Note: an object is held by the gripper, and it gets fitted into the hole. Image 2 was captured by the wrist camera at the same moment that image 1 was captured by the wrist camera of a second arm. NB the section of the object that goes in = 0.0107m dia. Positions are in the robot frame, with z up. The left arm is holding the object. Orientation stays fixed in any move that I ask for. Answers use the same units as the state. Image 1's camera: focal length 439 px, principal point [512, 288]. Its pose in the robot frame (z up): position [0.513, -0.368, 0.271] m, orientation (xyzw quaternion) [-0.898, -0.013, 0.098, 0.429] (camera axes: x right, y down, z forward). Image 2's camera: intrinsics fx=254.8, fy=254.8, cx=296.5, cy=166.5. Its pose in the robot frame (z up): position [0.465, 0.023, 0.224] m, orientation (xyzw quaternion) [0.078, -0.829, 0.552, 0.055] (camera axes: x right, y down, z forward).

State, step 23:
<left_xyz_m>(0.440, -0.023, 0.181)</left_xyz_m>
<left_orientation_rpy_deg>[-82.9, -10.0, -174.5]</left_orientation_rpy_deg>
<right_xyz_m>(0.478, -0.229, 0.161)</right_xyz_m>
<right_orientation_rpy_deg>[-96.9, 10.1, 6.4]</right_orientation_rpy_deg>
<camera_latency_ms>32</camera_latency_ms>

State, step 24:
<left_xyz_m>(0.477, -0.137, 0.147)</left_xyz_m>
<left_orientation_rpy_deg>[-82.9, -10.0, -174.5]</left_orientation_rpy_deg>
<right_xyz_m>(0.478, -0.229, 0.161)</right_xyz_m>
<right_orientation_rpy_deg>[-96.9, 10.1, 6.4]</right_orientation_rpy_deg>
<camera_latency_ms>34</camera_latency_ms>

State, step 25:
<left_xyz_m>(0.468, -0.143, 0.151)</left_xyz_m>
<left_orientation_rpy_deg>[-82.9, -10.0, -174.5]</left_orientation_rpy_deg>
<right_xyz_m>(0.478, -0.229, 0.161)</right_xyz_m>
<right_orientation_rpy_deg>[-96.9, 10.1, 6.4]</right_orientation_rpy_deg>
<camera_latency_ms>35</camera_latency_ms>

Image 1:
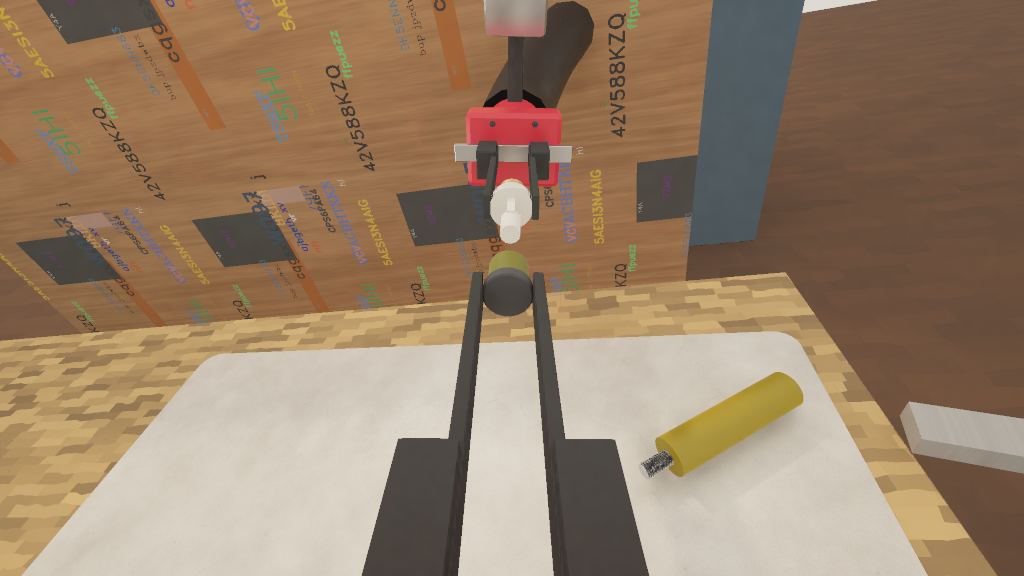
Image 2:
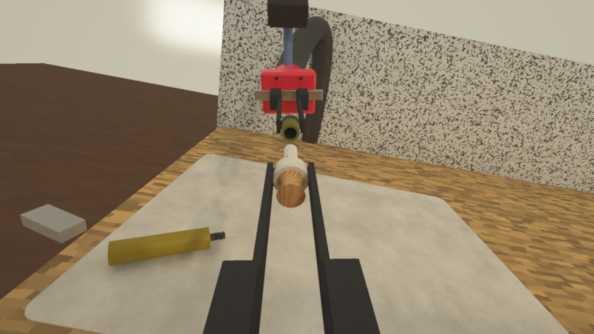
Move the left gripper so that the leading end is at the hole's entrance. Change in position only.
(0.004, -0.035, 0.004)
